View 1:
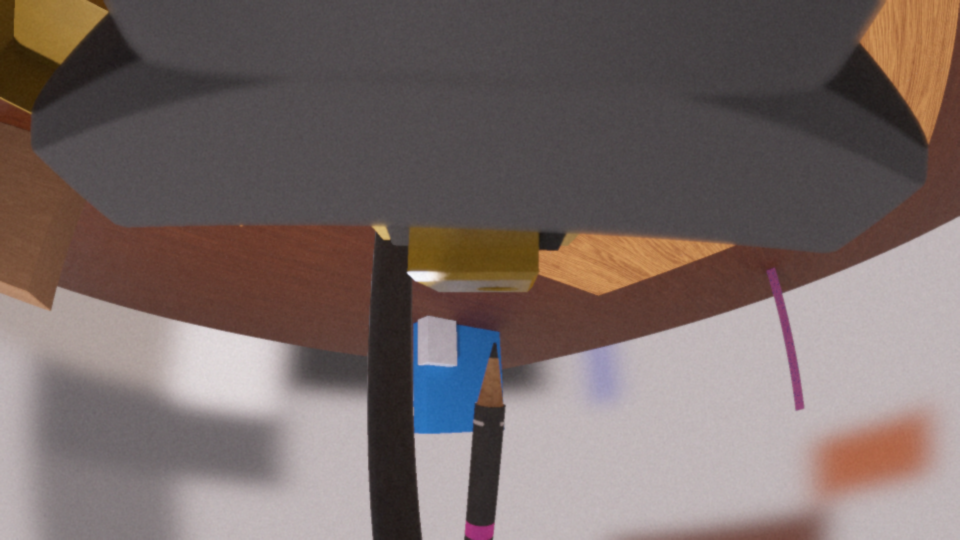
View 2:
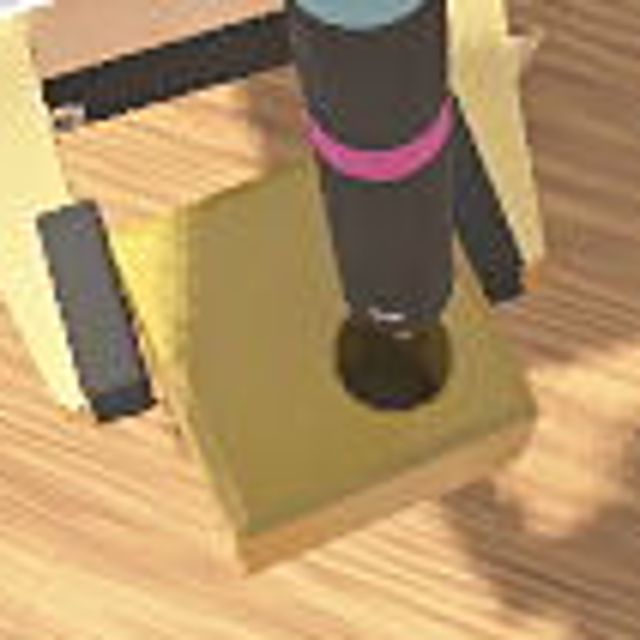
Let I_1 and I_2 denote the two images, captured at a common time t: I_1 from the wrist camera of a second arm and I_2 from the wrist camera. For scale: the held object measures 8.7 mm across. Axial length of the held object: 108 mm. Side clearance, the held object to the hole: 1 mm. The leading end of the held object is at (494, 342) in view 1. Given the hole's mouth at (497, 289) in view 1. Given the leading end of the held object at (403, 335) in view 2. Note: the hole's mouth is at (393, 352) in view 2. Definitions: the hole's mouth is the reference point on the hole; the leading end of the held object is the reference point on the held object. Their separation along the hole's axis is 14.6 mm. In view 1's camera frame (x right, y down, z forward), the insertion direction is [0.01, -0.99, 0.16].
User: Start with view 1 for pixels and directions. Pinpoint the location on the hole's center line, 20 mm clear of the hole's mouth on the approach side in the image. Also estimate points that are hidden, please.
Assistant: (497, 362)

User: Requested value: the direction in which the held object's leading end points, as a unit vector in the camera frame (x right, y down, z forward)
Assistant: [0.07, -0.98, 0.17]

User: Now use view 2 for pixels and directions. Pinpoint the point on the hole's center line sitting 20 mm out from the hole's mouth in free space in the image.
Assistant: (403, 290)

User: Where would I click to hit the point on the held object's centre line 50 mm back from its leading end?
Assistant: (381, 134)

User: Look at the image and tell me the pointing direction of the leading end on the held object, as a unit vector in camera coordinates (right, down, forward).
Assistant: [0.05, 0.38, 0.92]

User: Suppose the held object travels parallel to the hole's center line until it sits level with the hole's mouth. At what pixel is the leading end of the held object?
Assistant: (396, 378)

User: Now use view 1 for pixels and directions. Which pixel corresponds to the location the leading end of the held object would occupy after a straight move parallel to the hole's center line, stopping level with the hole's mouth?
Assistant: (495, 289)

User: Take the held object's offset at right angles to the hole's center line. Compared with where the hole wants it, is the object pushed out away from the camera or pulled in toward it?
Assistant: Pushed out

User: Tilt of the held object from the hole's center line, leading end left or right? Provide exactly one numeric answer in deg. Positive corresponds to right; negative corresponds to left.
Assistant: 4

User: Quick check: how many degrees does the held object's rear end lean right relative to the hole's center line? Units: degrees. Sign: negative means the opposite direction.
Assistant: -4

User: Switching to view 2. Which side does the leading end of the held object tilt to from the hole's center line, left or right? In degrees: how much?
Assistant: right, 4 deg
